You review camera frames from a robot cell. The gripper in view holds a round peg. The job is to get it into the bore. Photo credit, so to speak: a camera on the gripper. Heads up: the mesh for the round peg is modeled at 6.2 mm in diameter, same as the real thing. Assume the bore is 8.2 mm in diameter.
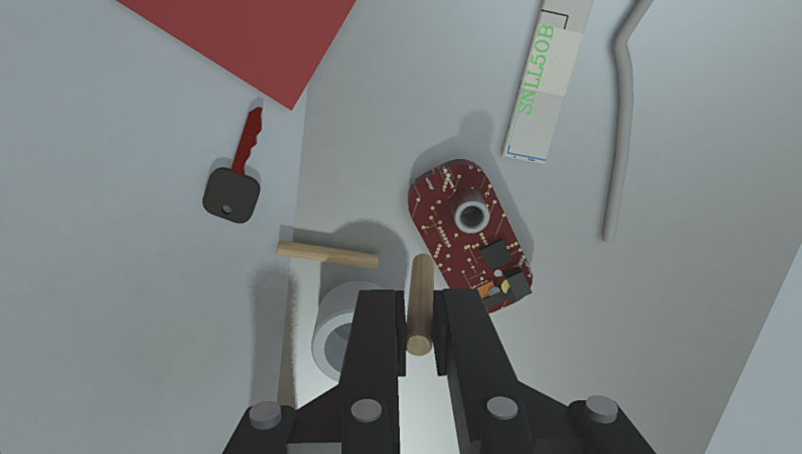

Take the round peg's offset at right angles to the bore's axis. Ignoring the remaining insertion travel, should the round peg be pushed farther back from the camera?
Yes.
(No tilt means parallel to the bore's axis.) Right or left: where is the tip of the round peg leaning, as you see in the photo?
right
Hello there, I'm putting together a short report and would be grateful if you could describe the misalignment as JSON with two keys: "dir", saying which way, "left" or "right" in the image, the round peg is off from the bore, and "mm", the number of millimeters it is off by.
{"dir": "left", "mm": 18.8}
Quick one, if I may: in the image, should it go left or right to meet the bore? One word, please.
right
